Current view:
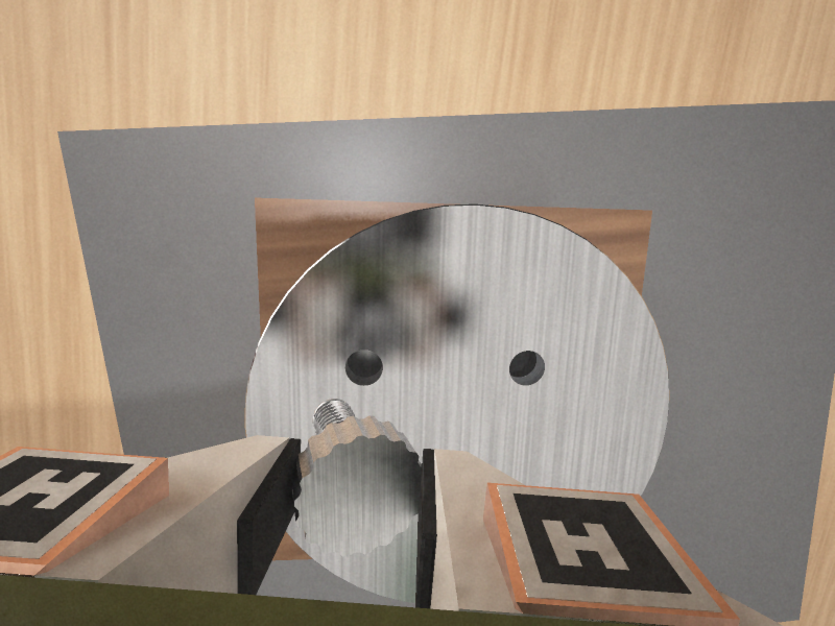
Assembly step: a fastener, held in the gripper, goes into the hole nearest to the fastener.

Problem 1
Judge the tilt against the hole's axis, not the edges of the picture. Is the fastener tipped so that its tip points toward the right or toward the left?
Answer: Its tip points toward the left.
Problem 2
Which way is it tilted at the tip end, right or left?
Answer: left
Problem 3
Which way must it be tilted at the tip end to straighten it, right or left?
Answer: right
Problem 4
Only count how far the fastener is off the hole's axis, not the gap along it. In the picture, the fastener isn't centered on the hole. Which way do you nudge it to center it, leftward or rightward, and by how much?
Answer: Rightward, 6 mm
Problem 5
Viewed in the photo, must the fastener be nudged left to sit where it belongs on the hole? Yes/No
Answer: No
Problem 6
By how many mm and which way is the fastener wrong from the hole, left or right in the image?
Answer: 6 mm left
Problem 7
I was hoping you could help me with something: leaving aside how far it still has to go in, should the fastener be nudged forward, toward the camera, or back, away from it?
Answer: forward
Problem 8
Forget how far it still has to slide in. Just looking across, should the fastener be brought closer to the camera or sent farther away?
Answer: closer
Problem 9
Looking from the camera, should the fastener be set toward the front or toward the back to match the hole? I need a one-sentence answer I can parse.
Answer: It should be set toward the front.
